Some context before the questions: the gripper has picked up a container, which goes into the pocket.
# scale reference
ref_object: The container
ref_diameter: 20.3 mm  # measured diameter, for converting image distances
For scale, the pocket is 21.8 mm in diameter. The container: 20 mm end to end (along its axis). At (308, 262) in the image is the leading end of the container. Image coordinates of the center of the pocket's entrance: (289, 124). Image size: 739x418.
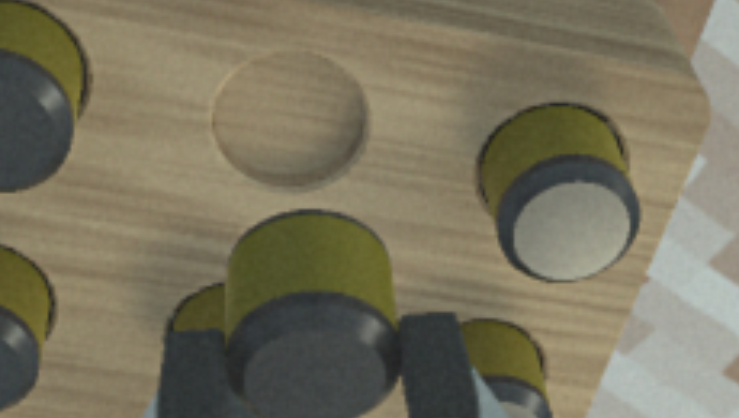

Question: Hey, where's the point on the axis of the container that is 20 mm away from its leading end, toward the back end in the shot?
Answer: (314, 377)
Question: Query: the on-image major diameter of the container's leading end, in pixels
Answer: 131 px
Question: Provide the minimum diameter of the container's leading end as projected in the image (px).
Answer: 98 px
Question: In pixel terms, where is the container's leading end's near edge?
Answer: (304, 211)
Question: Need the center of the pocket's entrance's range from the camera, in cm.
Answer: 21.7 cm
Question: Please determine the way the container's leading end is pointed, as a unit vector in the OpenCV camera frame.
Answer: [-0.08, -0.69, 0.72]
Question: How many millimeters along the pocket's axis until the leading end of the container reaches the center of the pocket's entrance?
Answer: 34.1 mm
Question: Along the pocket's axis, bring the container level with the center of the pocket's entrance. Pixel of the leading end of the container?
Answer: (298, 124)
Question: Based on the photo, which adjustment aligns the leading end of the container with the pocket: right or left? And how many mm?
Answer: Left, 1.2 mm
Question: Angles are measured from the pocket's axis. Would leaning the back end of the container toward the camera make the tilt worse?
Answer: No
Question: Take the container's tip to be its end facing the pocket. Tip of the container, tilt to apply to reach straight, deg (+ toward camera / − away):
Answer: -6°
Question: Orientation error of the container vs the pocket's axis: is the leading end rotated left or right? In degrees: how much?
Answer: Right, 1 degree
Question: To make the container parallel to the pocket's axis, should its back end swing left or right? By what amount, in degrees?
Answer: Right, 1 degree
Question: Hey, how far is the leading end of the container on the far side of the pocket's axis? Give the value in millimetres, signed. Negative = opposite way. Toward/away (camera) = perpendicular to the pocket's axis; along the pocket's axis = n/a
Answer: 0.1
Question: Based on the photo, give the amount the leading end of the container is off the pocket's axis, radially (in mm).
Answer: 1.2 mm
